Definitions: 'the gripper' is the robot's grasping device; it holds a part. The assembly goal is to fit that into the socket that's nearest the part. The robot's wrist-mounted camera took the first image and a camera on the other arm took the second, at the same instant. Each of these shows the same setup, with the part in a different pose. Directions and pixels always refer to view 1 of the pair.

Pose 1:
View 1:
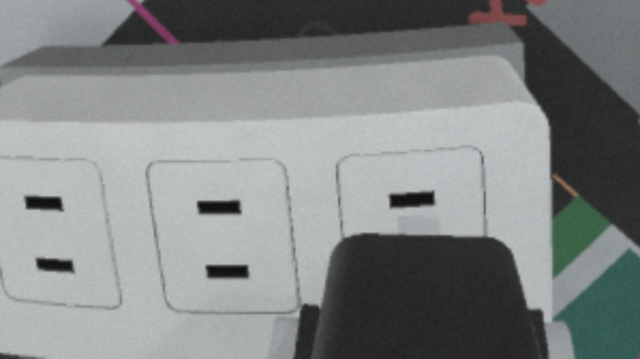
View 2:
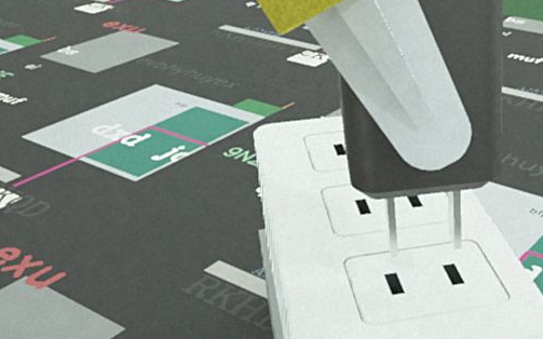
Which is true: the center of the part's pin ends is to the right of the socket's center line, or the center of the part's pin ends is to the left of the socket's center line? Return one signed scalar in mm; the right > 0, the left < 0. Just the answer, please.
0.0

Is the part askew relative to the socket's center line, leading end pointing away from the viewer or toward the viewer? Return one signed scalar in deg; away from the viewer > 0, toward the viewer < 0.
-2

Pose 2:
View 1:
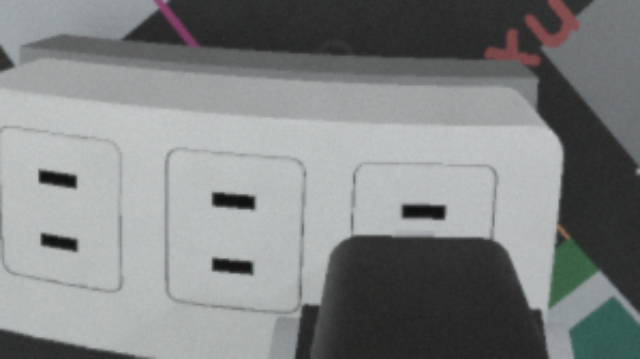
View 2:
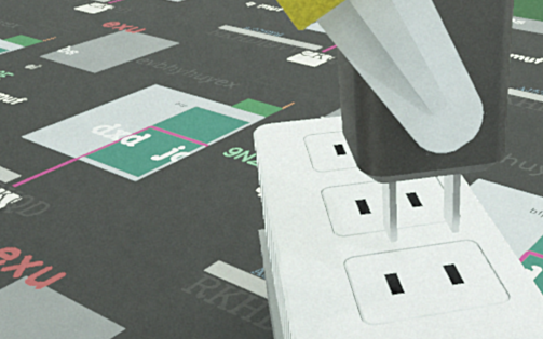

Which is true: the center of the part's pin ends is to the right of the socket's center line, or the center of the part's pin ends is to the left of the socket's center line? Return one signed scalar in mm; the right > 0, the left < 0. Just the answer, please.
-1.9

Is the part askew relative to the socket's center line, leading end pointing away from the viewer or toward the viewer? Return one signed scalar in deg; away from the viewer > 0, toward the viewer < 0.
0

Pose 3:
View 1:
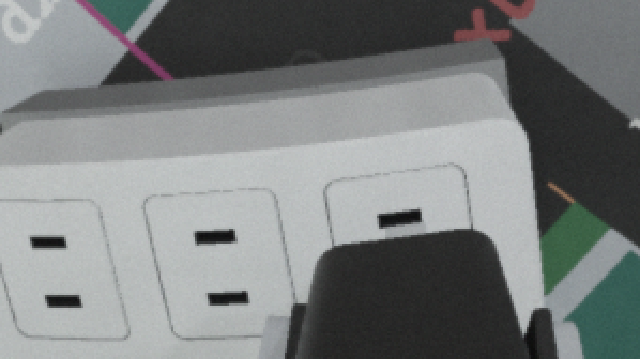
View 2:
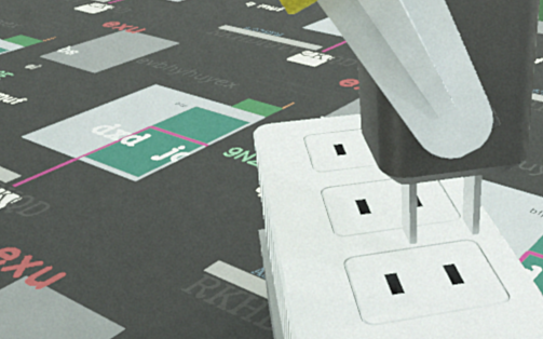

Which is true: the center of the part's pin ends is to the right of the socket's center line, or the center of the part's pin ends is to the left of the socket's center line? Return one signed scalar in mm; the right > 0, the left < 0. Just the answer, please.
0.9

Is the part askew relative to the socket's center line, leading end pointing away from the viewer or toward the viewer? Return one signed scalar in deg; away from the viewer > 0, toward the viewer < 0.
0

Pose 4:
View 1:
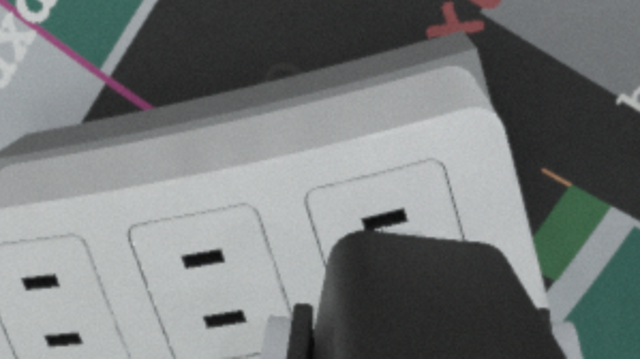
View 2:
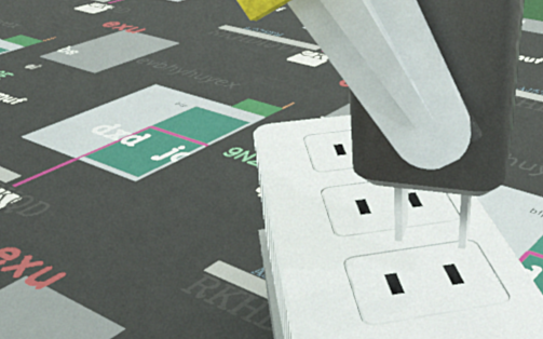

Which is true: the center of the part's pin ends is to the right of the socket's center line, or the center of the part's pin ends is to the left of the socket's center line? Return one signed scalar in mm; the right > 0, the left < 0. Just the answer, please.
-0.3

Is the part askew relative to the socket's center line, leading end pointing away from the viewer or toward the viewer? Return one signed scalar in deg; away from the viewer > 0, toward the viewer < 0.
1
